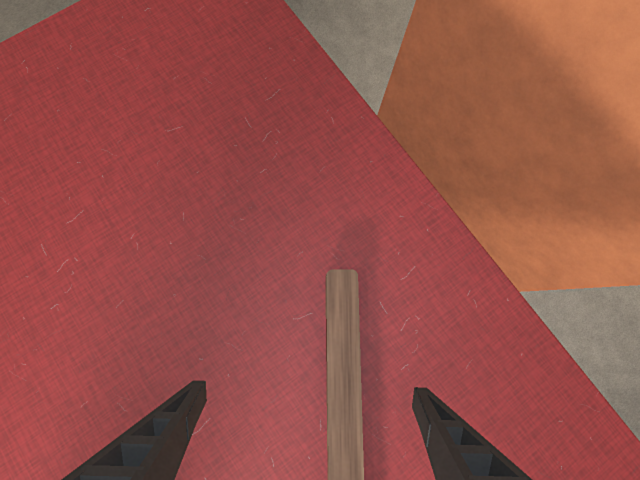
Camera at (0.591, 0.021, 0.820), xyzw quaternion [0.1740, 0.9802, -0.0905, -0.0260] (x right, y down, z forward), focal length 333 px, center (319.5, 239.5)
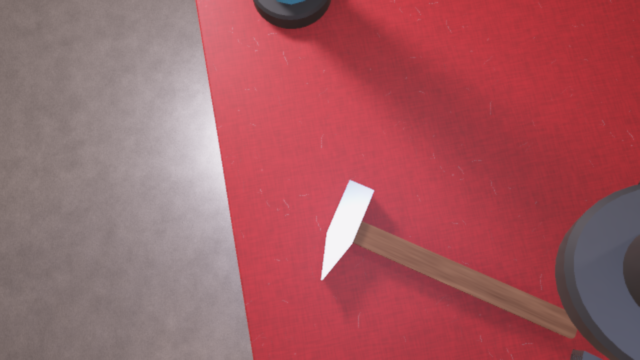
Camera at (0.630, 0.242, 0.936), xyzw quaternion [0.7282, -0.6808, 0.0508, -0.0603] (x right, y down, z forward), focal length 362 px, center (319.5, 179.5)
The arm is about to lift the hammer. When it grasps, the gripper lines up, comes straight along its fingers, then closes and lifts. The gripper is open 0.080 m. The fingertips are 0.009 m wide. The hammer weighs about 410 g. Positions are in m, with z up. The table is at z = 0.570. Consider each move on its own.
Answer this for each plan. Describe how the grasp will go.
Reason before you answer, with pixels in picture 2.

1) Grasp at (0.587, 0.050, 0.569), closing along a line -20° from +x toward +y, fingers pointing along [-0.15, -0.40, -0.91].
Open fingertips: (502, 334) and (530, 256)
Their height above the table: -0.001 m
Way in: a finger hits the table at (525, 254).
Answer: A finger hits the table on the way in.

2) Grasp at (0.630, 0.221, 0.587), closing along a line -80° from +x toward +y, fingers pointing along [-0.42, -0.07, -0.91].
Open fingertips: (303, 243) and (387, 234)
Their height above the table: 0.017 m
Way in: a finger hits the hammer at (387, 232).
Answer: A finger hits the hammer on the way in.
